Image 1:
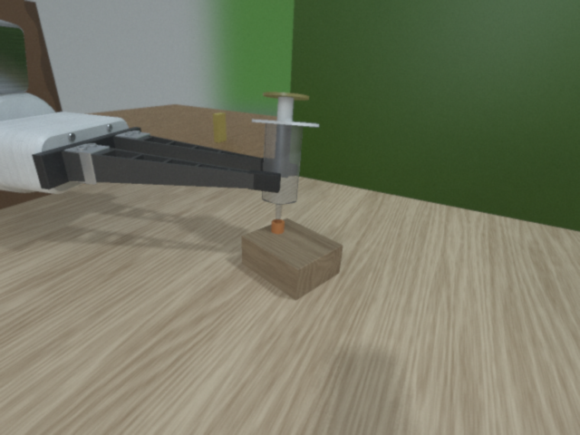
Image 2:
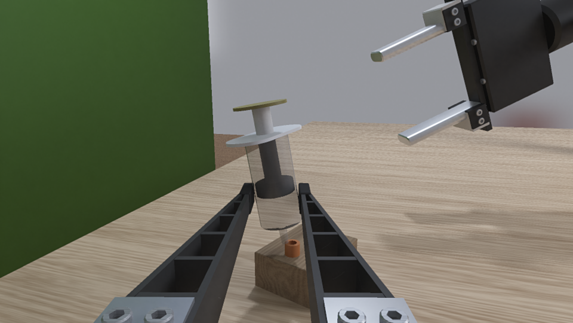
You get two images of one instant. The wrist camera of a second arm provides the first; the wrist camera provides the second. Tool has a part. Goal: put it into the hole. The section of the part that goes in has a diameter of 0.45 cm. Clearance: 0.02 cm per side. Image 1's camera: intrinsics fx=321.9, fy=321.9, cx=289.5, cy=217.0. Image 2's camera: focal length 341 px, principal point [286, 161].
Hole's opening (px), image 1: [278, 221]
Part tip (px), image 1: [278, 218]
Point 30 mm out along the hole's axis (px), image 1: [279, 176]
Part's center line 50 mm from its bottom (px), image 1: [283, 139]
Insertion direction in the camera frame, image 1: [-0.05, 0.90, 0.43]
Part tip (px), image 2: [285, 242]
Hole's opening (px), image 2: [292, 242]
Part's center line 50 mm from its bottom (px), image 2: [268, 153]
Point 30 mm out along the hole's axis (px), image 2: [292, 189]
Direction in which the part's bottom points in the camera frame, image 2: [0.17, 0.96, 0.22]
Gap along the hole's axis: 0.5 mm
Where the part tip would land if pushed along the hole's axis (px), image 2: [285, 243]
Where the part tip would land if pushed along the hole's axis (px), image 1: [278, 219]

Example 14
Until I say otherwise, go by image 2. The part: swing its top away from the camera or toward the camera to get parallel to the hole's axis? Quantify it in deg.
Away, 0.1°

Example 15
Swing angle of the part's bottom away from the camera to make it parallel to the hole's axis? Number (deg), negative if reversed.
-0.1

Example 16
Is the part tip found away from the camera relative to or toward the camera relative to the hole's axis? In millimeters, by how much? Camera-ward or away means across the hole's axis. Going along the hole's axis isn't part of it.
Toward, 0.8 mm

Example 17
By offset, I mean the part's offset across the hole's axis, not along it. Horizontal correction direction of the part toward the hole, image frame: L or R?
R

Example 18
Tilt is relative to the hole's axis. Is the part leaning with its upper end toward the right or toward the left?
Its upper end is leaning toward the left.
